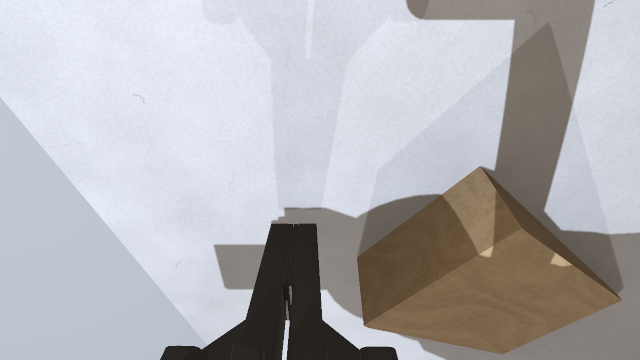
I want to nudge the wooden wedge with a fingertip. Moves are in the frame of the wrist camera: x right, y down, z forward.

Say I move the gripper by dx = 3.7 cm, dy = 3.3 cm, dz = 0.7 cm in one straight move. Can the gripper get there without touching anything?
No

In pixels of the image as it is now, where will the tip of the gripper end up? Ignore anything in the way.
(400, 331)

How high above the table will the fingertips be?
2.2 cm

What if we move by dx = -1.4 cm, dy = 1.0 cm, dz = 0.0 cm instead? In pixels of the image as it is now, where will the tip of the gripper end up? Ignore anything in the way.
(253, 272)
